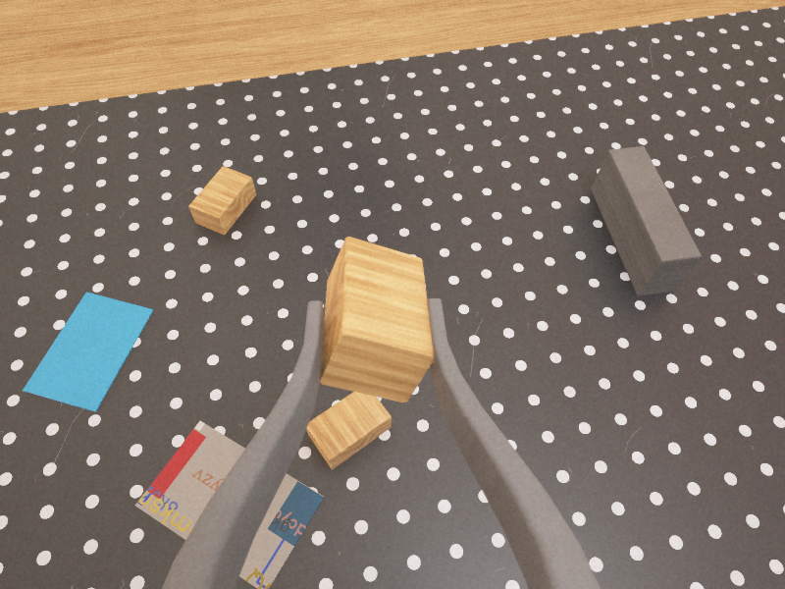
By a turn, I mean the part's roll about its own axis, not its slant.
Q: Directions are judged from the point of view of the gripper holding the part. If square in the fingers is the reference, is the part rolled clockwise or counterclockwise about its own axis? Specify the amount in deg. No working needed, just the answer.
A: Clockwise, 22°

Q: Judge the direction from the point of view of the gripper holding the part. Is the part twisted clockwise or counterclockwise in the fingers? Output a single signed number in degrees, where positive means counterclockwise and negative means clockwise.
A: -22

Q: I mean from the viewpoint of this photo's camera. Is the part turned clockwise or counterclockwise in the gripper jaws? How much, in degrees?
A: Clockwise, 22°

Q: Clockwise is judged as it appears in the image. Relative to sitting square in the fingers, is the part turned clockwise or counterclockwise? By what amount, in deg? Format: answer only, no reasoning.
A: Clockwise, 22°
